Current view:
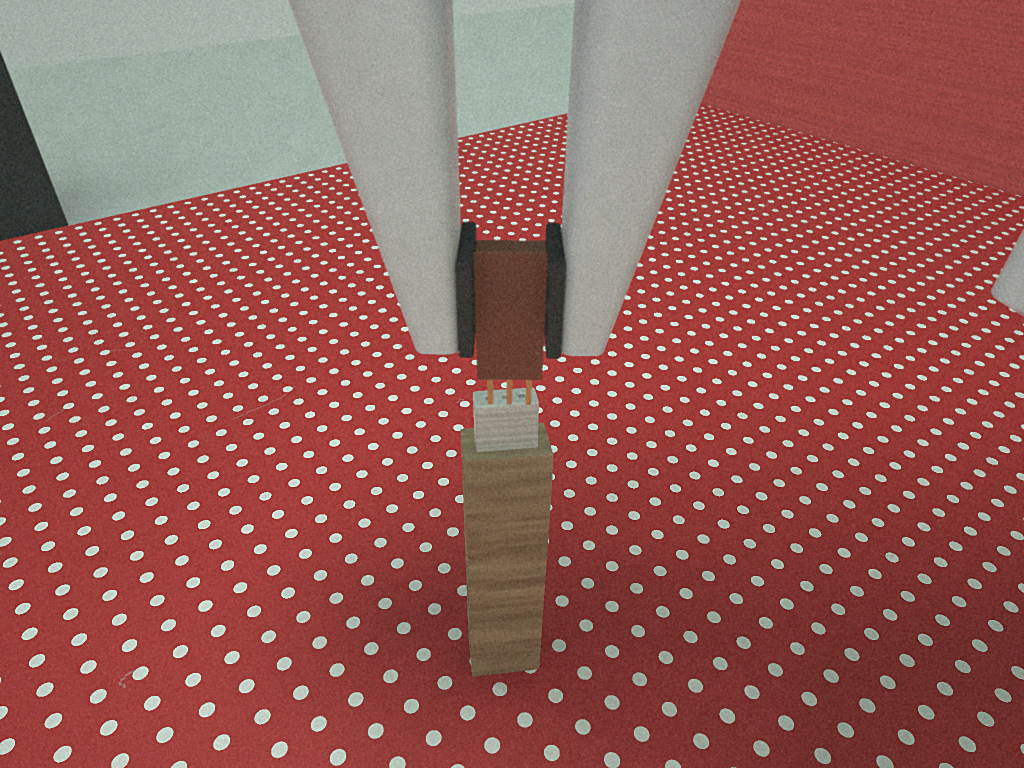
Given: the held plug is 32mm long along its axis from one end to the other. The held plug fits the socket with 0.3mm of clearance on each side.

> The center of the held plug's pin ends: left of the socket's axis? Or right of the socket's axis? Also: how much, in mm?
0.7 mm right
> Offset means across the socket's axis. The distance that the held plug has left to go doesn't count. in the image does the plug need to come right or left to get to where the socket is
left
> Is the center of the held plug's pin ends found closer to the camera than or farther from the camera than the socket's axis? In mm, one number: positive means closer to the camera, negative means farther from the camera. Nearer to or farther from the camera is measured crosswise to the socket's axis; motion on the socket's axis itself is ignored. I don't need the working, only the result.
17.7
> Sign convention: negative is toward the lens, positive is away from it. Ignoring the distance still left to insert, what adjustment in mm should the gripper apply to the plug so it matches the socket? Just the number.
17.7
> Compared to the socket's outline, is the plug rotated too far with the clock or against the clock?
with
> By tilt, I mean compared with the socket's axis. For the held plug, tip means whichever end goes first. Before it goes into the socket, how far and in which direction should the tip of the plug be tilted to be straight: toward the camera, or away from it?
6° toward the camera
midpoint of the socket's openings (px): (505, 396)
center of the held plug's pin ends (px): (509, 402)
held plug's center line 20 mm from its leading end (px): (510, 309)
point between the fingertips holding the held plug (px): (510, 333)
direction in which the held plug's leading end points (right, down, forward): [-0.01, 0.80, 0.60]
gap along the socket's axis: 9.5 mm
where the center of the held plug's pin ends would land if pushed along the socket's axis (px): (509, 444)
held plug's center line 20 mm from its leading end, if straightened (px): (509, 303)
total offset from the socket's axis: 17.7 mm
